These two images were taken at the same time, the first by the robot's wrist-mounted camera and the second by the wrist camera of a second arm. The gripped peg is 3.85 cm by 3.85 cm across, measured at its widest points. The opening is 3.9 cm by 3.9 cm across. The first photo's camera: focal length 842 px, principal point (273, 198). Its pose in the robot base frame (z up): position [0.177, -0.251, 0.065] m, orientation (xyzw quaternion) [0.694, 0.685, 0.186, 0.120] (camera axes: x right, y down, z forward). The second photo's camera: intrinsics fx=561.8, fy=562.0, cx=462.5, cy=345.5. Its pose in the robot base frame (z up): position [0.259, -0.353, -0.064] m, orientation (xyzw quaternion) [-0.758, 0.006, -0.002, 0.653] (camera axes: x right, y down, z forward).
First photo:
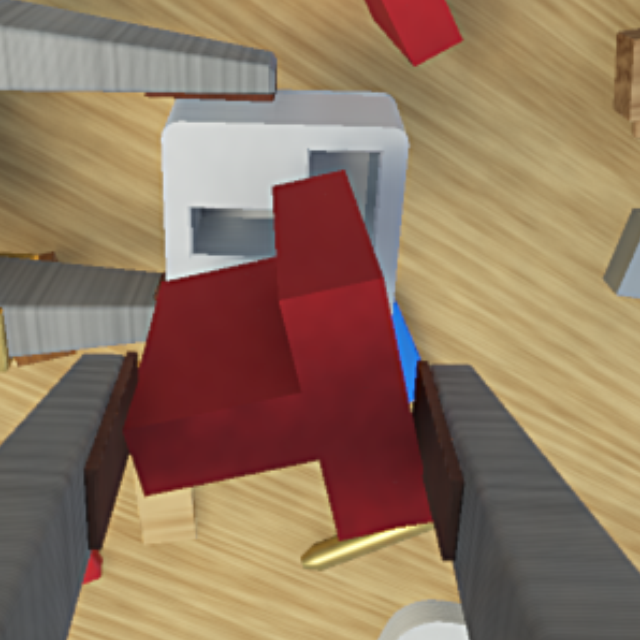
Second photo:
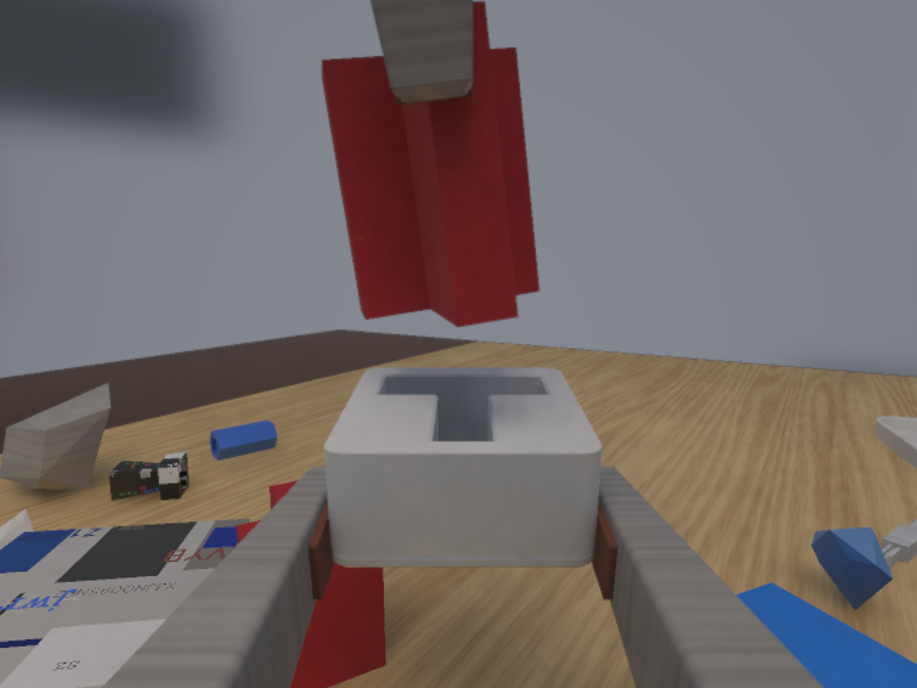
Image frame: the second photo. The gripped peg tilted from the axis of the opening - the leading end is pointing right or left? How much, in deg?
Right, 7.2°
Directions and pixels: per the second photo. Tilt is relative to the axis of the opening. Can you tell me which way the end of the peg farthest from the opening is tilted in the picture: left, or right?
Left
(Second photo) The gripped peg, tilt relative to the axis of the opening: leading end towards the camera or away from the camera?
Towards
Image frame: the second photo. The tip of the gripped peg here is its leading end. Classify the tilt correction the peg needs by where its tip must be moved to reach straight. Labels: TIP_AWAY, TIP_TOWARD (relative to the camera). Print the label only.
TIP_AWAY
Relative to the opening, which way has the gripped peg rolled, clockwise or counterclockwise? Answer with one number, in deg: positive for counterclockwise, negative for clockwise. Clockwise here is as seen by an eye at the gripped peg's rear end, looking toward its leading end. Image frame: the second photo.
14.2
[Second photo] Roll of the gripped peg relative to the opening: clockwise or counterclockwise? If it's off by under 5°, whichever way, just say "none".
Counterclockwise
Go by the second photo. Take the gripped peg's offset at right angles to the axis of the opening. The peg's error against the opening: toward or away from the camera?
Toward
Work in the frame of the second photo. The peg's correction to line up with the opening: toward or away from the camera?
Away
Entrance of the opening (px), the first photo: (282, 235)
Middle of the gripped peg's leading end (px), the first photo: (266, 285)
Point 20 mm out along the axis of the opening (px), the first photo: (281, 283)
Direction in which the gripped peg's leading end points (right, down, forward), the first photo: [-0.02, -0.31, 0.95]
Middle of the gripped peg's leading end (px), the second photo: (461, 308)
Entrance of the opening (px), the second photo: (463, 402)
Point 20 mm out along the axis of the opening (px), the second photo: (463, 312)
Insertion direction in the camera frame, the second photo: [0.00, 0.97, 0.26]
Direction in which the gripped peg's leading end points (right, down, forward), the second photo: [0.13, 0.97, 0.22]
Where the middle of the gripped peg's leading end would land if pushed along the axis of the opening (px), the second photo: (461, 406)
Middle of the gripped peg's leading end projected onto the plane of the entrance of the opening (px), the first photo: (269, 233)
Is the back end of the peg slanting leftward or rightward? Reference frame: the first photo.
It slants rightward.
